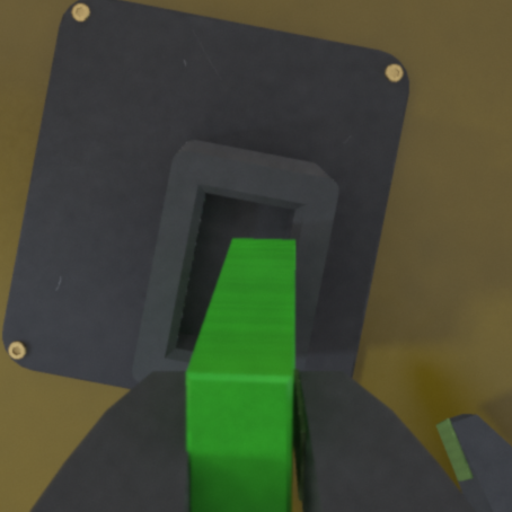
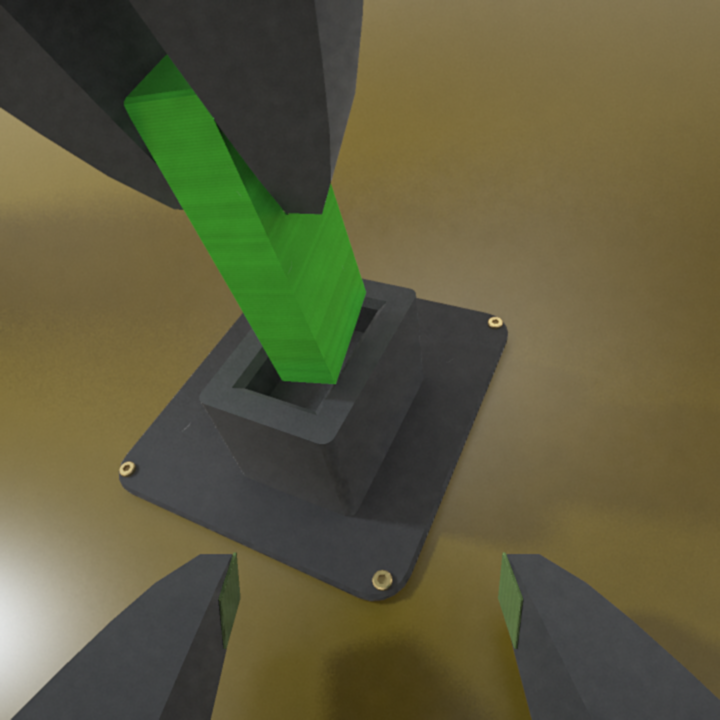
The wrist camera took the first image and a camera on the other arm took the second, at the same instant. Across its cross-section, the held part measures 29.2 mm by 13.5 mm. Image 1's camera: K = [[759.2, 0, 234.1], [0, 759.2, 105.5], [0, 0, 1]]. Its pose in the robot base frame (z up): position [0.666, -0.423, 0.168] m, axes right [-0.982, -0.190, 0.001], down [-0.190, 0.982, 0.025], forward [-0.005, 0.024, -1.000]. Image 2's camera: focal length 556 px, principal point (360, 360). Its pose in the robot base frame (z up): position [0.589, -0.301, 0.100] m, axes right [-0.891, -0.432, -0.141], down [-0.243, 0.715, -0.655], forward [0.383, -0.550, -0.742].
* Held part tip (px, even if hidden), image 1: (263, 303)
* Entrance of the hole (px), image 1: (235, 281)
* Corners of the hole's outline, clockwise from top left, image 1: (205, 193), (295, 211), (265, 368), (174, 351)
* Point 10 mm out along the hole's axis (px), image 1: (235, 293)
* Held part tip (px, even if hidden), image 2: (326, 336)
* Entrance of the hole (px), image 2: (312, 342)
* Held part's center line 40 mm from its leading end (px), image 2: (268, 201)
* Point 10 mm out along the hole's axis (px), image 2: (304, 315)
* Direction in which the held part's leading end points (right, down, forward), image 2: [0.24, 0.62, 0.75]
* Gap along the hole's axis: 6.7 mm
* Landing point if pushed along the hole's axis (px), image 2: (331, 354)
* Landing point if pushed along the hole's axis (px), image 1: (262, 295)
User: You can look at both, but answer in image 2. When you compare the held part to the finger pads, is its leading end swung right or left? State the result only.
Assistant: Right
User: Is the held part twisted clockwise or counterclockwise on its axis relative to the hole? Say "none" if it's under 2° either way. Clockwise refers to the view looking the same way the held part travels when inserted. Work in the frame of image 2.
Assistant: Counterclockwise
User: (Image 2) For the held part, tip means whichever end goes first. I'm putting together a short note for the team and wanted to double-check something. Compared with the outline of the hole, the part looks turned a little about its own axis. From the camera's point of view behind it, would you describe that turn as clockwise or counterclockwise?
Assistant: Counterclockwise
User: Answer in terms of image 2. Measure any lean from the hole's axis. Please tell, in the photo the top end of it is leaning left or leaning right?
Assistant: left
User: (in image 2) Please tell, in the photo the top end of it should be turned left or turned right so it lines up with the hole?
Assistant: right
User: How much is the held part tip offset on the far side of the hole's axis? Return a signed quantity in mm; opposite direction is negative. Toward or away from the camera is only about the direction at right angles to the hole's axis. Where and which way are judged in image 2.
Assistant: -5.9
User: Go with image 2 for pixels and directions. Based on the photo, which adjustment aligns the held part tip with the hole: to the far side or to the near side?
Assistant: Far side
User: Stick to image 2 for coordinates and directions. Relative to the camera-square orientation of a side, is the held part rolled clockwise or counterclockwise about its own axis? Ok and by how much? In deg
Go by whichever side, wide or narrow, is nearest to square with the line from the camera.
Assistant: Clockwise, 33.8°
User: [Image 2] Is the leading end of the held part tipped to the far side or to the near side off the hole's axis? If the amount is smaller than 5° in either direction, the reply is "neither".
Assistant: neither
